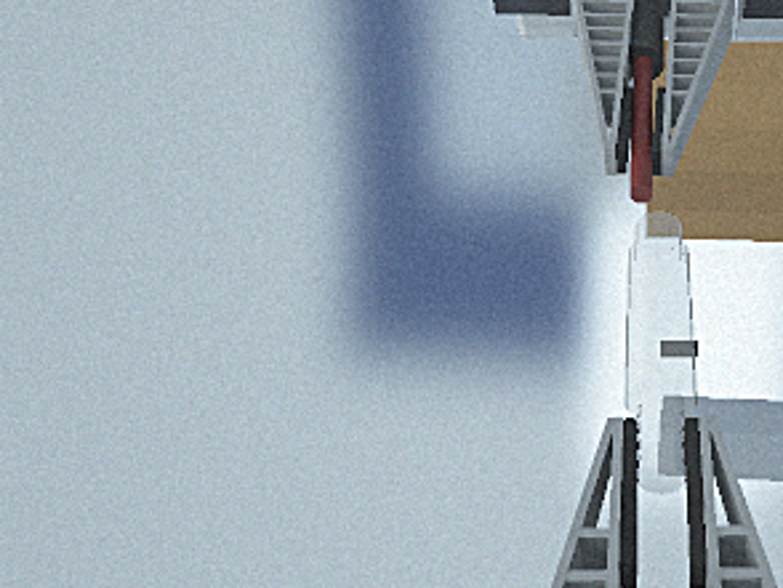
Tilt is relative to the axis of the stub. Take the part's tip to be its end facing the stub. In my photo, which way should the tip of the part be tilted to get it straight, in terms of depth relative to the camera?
Toward the camera
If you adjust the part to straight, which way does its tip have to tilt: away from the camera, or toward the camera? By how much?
Toward the camera, 4 degrees
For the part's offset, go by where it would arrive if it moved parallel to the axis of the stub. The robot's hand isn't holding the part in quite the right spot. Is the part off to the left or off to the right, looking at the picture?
It's off to the right.
